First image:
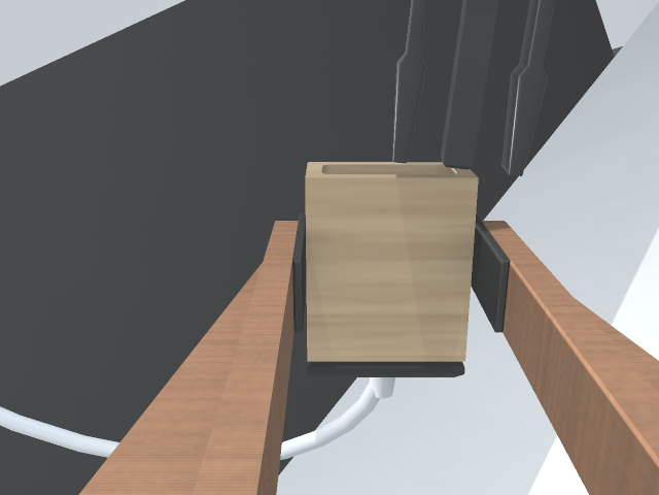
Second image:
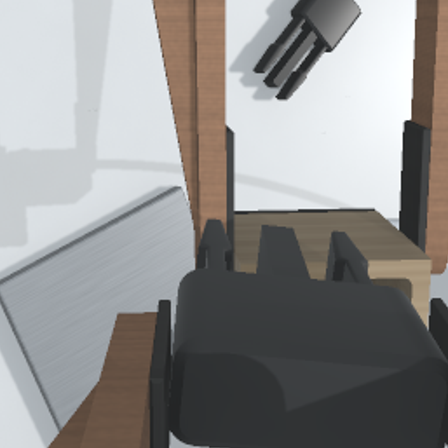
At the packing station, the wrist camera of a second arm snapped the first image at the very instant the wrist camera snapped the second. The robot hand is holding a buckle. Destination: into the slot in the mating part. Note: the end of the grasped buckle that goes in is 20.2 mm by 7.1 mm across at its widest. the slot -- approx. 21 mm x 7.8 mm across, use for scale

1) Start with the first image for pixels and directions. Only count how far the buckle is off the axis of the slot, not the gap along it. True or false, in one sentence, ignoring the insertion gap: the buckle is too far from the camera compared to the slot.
False, it is not too far from the camera.
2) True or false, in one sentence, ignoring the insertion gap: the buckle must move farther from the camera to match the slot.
True, it must move farther from the camera.
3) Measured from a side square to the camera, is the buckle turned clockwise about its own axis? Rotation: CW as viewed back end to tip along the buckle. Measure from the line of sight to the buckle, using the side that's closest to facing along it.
No
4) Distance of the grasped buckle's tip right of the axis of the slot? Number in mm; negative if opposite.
10.0
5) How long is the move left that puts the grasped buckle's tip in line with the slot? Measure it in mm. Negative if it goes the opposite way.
10.0
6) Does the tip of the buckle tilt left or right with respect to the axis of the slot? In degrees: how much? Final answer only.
5° left
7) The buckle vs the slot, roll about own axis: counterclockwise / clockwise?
Clockwise
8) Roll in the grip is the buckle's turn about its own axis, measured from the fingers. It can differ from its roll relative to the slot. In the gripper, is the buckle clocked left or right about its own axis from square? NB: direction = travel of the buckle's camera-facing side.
Left
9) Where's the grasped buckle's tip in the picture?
(455, 164)
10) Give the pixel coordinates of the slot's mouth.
(388, 169)
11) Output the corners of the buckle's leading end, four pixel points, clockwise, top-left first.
(392, 153), (514, 166), (523, 176), (392, 162)
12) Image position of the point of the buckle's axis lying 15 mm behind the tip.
(471, 57)
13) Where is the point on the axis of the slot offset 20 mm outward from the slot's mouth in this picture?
(391, 36)
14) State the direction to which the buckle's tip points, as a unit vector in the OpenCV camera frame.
[-0.09, 0.95, 0.31]
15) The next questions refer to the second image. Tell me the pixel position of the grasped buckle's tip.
(273, 251)
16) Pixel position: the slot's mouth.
(335, 307)
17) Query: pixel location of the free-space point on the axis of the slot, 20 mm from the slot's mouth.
(370, 357)
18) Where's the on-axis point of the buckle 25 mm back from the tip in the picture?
(288, 308)
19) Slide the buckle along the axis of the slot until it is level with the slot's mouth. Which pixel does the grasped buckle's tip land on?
(271, 247)
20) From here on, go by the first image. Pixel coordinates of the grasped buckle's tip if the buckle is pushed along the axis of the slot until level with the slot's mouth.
(454, 180)
